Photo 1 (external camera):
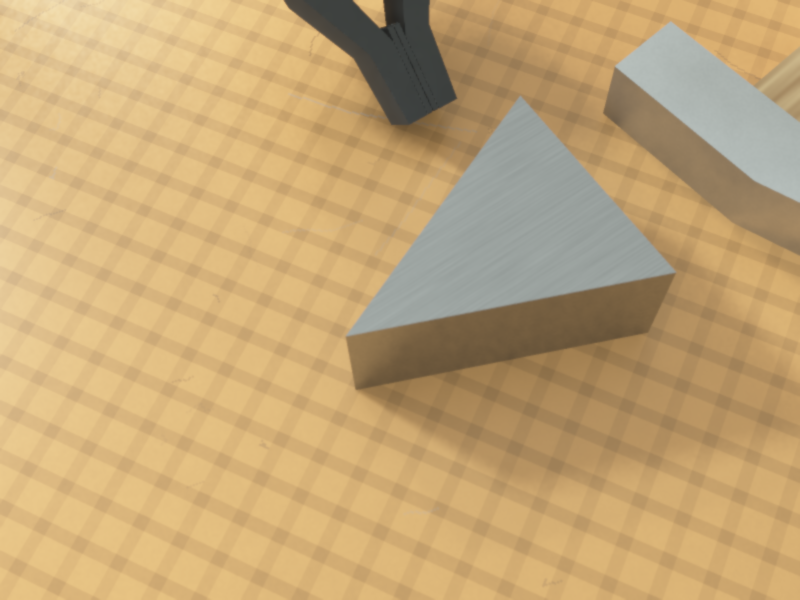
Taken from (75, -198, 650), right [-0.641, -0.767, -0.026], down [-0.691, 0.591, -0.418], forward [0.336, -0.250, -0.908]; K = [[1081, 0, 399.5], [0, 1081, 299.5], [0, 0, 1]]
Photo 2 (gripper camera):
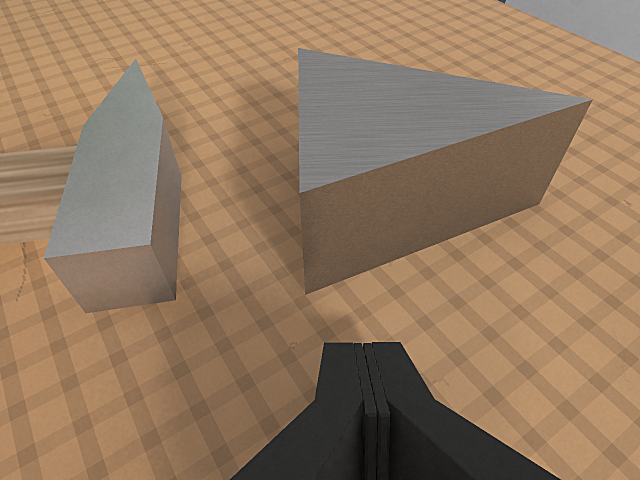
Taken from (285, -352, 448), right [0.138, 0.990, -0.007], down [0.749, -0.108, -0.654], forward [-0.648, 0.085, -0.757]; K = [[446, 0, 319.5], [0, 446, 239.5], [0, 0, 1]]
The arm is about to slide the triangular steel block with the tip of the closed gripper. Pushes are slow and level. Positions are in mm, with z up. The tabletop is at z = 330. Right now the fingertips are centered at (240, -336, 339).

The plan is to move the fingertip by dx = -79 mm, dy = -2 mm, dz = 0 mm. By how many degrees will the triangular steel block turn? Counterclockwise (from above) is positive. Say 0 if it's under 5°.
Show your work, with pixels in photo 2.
The push goes from (361, 379) to (315, 176).
In photo 2, it goes mostly up.
The center of mass is at (389, 162). Projected to the push's height, it's at (385, 191).
The push's line passes left of the center of mass.
Pushing up, left of the center of mass, turns it clockwise.
Answer: -53

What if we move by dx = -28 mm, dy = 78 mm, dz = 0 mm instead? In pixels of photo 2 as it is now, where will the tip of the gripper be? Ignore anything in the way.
(591, 258)

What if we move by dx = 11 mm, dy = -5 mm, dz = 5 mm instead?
(351, 418)

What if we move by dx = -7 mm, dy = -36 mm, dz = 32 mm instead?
(191, 305)
